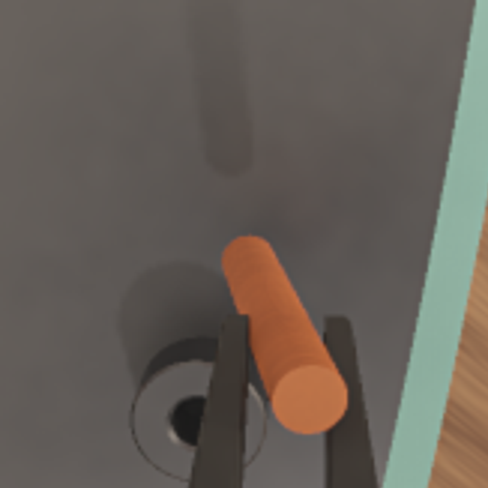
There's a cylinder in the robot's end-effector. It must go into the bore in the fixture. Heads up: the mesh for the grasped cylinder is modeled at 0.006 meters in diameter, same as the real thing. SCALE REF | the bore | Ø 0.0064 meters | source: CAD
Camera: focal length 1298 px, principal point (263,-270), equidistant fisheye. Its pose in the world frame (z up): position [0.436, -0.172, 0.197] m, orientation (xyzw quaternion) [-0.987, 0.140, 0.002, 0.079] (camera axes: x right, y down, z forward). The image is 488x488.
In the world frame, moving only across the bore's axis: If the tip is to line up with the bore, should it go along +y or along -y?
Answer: -y
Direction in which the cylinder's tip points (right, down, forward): [-0.12, 0.16, 0.98]
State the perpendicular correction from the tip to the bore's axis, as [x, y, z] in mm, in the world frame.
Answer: [-11.5, -18.4, 0.0]
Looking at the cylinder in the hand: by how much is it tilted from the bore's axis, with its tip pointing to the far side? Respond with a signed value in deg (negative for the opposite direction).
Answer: 2
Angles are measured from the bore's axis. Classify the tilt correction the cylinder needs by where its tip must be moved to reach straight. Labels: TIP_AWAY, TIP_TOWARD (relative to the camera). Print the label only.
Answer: TIP_TOWARD
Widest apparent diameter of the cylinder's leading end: 53 px
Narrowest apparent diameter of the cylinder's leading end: 49 px
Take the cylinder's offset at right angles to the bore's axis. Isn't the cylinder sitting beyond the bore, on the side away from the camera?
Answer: No
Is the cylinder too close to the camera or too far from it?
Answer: Too close
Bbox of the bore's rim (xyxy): [170, 399, 225, 448]
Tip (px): (248,260)
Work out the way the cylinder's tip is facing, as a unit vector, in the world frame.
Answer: [-0.14, 0.04, -0.99]
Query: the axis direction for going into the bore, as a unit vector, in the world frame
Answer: [0.00, 0.00, -1.00]
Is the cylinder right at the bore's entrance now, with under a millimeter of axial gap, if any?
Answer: Yes
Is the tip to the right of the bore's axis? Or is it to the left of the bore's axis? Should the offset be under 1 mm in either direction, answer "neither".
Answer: Right
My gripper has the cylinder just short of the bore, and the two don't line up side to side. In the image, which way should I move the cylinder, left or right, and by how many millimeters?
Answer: Left, 2.2 mm
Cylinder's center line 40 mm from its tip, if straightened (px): (230,374)
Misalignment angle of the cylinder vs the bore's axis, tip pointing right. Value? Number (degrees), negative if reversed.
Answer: -8
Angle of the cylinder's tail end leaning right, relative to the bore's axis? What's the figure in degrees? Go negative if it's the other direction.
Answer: 8
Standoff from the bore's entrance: 0.06 cm
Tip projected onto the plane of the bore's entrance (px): (248,259)
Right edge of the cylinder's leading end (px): (274,264)
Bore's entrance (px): (198,424)
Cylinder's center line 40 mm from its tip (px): (297,372)
